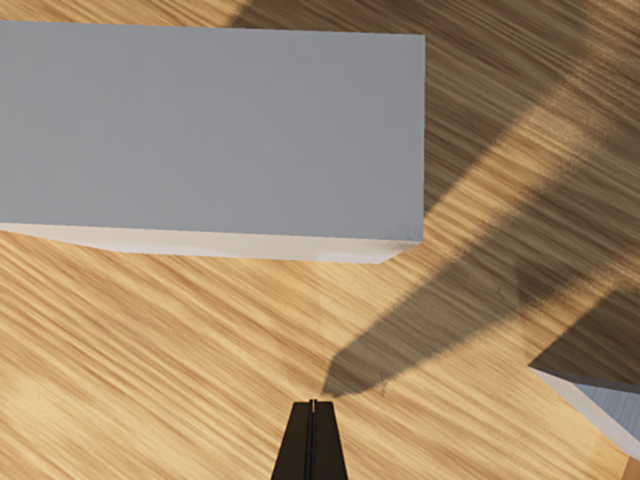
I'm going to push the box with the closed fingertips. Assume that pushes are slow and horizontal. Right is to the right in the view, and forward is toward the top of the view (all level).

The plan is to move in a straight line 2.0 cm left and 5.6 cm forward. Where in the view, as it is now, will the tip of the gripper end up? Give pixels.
(248, 216)

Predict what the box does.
It slides along with almost no turn.

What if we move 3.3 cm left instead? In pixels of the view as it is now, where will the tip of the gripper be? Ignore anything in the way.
(196, 411)

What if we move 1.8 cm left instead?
(251, 411)

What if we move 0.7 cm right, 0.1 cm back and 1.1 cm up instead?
(340, 428)

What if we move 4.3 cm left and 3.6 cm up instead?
(78, 473)
